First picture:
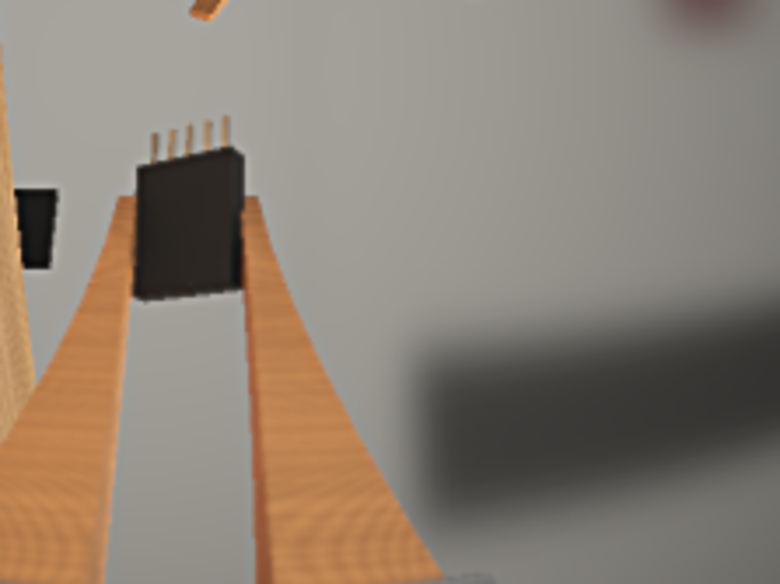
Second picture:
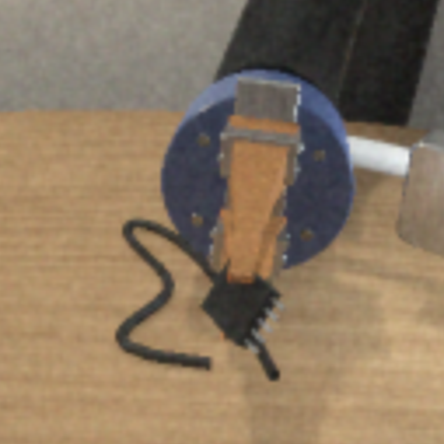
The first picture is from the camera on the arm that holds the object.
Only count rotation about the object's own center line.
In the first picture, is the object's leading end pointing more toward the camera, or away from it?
away
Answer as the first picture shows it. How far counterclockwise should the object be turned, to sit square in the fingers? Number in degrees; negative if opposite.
-30
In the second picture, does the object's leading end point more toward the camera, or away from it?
toward
